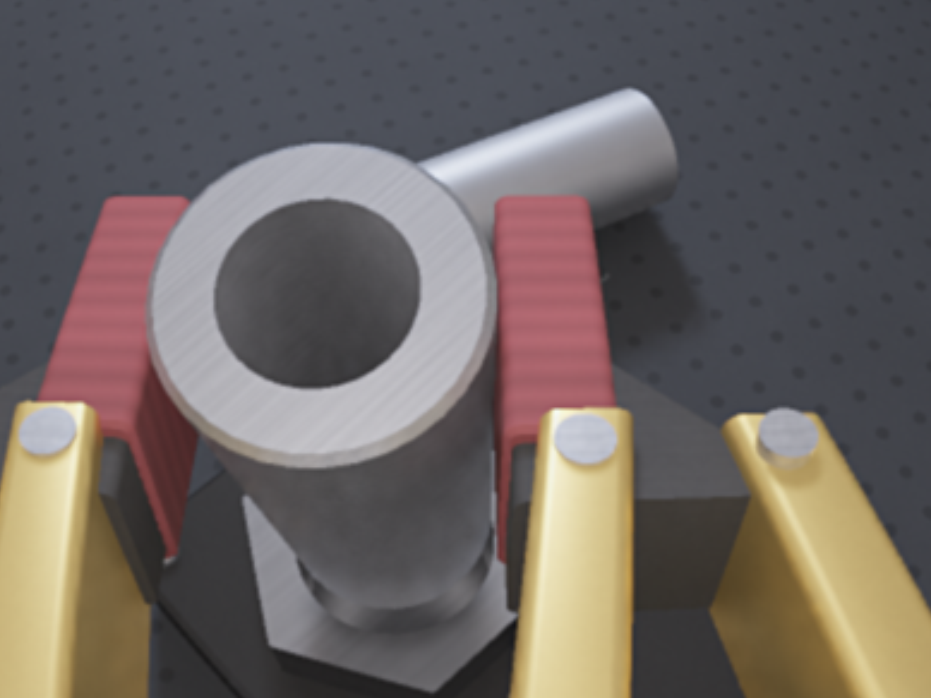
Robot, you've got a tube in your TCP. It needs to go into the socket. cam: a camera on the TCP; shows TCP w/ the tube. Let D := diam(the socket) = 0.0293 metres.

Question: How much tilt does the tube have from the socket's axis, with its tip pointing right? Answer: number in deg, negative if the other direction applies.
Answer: +3

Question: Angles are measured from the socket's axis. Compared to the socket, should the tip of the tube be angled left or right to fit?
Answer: Left.

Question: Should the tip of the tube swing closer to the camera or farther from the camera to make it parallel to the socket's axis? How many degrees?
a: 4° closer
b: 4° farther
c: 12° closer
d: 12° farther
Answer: c

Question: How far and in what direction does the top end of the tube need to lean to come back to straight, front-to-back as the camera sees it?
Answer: 12° away from the camera

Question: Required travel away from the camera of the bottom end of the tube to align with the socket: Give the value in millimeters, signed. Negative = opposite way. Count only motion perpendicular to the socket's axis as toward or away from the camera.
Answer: +0.1

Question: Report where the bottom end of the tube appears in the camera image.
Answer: x=389, y=508

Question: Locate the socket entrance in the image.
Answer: x=394, y=540

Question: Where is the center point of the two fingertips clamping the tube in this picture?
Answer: x=347, y=270

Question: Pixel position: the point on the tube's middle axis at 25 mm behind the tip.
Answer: x=371, y=457

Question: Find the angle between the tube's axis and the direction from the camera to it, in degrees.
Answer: 14

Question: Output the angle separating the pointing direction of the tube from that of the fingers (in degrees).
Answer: 69

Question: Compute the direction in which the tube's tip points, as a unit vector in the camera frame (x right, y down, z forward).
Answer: [0.03, 0.46, 0.89]

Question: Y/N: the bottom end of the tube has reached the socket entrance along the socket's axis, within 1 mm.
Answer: No

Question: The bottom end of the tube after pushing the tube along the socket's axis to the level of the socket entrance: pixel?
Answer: x=394, y=540

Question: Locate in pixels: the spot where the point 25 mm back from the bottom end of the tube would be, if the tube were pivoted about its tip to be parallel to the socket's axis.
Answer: x=376, y=416
